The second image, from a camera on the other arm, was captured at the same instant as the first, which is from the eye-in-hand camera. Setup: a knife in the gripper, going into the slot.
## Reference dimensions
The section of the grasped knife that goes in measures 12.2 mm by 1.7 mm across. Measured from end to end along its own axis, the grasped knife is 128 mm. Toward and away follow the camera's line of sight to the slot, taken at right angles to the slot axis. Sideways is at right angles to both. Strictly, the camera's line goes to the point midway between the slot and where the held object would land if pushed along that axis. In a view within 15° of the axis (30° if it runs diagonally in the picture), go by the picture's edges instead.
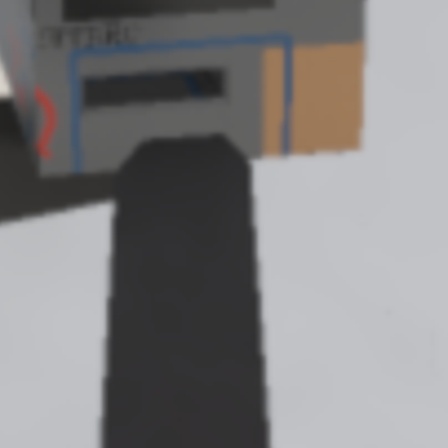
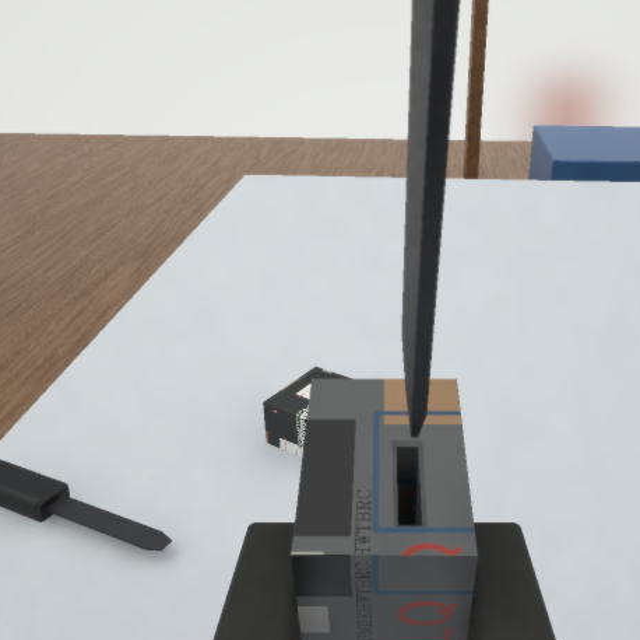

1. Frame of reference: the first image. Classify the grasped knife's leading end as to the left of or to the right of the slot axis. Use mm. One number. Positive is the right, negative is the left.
0.3

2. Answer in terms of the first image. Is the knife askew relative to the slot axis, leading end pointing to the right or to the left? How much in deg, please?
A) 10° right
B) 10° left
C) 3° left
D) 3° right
A

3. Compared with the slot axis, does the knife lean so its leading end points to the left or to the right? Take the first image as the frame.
right

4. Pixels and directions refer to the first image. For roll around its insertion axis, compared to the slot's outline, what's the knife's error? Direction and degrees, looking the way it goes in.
Counterclockwise 4°

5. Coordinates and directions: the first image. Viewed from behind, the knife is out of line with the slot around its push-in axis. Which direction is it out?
Counterclockwise

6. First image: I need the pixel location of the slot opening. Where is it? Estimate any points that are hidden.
(155, 90)

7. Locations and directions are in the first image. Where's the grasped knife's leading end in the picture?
(183, 140)

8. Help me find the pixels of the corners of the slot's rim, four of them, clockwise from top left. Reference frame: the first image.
(85, 80), (224, 69), (224, 100), (86, 110)

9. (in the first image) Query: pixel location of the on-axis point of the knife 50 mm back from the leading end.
(185, 412)

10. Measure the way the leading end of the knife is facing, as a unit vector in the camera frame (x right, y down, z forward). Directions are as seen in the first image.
[-0.01, -0.51, 0.86]

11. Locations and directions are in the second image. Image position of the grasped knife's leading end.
(411, 412)

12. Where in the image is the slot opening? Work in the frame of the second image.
(408, 481)

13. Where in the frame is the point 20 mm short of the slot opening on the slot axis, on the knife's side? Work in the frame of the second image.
(412, 367)

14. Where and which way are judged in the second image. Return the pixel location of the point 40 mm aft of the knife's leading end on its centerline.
(426, 130)

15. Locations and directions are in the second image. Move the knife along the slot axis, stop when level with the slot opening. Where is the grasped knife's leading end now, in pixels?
(409, 479)

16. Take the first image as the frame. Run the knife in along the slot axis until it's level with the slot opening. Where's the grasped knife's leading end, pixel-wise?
(159, 91)

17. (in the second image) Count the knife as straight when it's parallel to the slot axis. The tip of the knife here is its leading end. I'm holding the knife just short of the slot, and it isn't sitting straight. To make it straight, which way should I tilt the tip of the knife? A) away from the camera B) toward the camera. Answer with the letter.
B

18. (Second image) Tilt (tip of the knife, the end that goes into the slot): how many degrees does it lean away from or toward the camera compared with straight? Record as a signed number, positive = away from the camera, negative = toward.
11°
